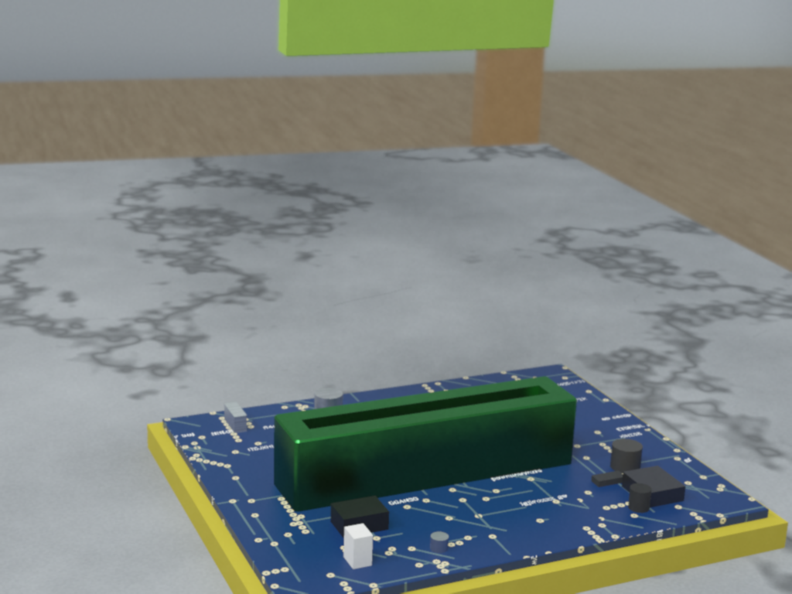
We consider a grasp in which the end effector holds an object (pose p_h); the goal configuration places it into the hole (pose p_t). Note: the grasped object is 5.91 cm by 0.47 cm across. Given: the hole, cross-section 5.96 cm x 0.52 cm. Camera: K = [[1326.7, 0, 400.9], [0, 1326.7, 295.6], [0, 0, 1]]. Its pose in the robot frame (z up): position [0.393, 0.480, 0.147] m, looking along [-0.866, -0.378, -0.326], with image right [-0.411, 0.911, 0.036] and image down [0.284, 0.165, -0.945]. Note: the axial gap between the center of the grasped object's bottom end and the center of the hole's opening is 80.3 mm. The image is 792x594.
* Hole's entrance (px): (429, 406)
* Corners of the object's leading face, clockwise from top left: (278, 51), (538, 42), (549, 47), (286, 56)
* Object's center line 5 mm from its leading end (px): (420, 25)
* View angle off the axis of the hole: 66 degrees
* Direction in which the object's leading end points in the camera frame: [-0.07, 0.92, 0.39]
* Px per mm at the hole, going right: 4.4
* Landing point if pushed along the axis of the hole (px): (404, 408)
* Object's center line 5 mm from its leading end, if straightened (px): (419, 24)
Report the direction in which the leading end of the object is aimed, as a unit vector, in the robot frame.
[-0.05, -0.06, -1.00]
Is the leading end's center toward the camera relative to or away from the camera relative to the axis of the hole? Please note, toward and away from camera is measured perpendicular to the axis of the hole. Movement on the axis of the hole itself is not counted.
Toward
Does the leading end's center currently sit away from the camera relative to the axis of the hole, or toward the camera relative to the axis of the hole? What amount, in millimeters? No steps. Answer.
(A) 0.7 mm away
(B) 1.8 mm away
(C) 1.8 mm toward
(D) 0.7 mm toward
C
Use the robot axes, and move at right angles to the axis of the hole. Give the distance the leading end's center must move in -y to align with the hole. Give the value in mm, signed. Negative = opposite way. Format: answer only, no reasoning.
-4.6
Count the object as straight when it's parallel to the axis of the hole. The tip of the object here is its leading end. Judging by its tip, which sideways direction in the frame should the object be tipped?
Right
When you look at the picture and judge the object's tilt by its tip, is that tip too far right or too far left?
The tip is too far left.
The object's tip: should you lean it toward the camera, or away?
toward
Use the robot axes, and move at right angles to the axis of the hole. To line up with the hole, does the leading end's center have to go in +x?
No
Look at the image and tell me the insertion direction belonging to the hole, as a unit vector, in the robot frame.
[0.00, 0.00, -1.00]
